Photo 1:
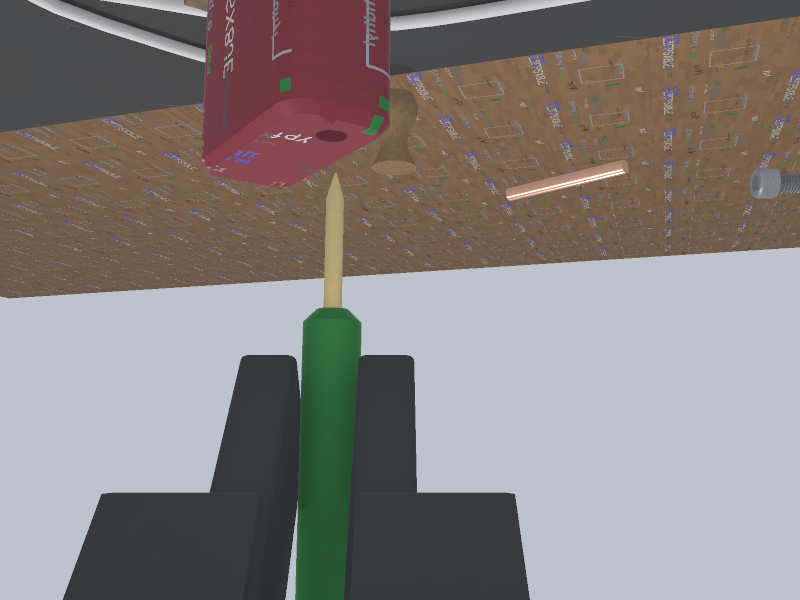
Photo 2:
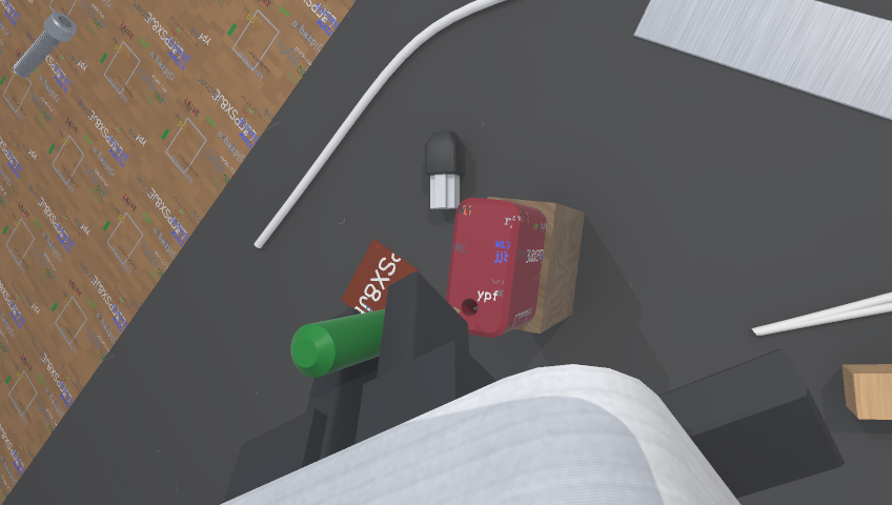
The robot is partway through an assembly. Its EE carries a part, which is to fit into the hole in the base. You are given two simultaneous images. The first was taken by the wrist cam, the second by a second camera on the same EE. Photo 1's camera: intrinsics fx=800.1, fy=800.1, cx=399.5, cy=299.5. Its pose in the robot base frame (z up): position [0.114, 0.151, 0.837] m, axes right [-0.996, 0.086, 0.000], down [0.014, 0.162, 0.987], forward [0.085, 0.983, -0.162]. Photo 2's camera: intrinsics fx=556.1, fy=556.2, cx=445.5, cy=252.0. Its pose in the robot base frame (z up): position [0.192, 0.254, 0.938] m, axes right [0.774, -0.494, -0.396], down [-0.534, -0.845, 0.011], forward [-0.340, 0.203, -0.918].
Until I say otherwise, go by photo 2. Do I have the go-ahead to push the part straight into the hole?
Yes. It's lined up and straight, so push it straight in.
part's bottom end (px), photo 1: [335, 173]
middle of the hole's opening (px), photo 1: [331, 136]
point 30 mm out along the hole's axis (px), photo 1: [328, 325]
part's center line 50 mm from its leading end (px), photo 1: [328, 502]
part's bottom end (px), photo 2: [459, 310]
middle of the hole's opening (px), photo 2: [469, 307]
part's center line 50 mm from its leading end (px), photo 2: [363, 336]
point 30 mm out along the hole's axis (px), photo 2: [423, 320]
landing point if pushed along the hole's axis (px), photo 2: [467, 308]
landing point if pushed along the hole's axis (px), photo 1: [336, 136]
